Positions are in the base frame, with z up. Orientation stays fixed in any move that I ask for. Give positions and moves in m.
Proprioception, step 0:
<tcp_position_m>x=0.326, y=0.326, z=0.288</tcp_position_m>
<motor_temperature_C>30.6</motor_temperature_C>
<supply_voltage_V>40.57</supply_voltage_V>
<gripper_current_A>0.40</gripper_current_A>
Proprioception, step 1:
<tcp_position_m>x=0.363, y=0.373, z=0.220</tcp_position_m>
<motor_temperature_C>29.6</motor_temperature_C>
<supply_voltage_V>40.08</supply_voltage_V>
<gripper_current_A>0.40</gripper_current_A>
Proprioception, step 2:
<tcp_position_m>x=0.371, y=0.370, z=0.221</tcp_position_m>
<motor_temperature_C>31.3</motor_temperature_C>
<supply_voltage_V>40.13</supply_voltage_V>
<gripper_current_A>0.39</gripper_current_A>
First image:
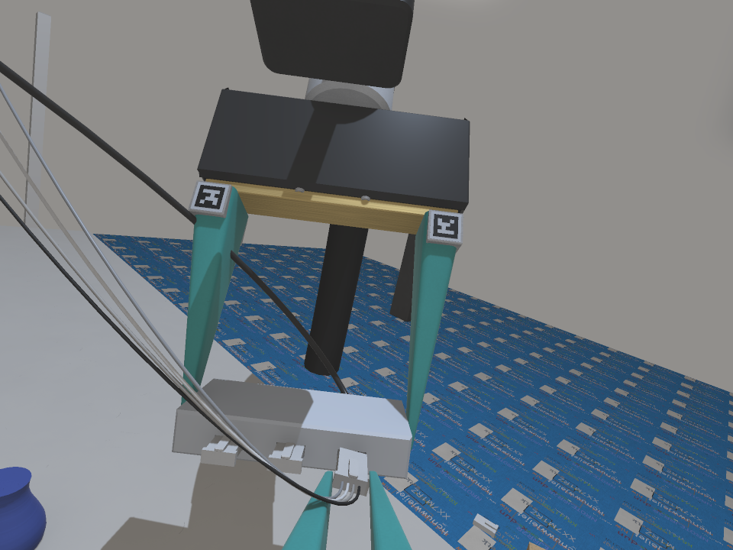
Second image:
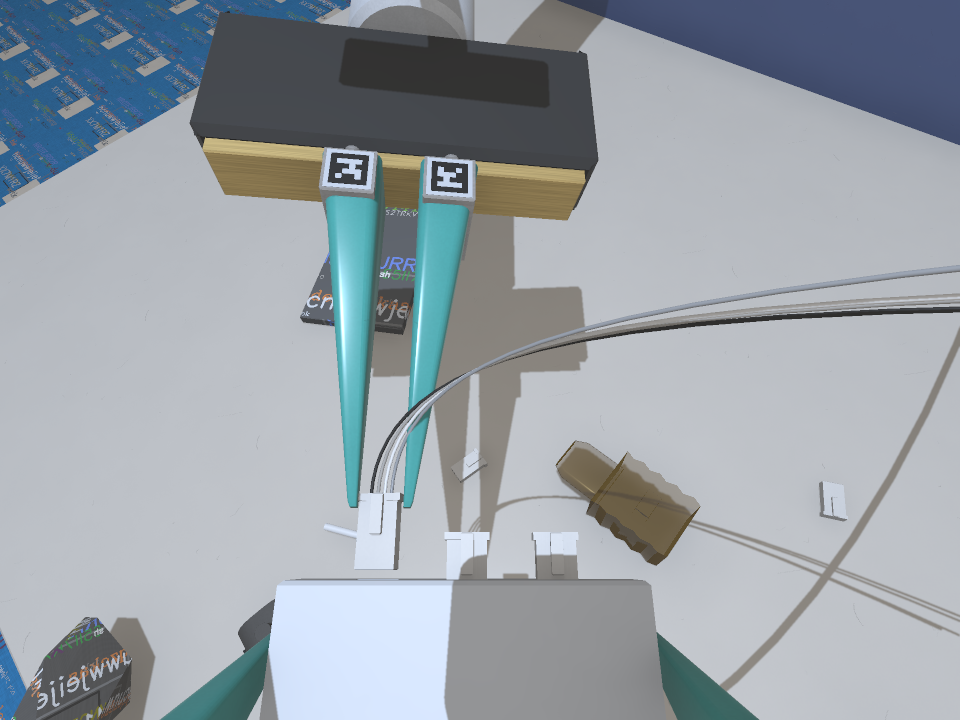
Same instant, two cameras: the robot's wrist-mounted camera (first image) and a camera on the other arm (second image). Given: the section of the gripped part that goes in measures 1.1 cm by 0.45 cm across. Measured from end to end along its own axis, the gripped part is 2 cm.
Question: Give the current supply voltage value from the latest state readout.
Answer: 40.13 V
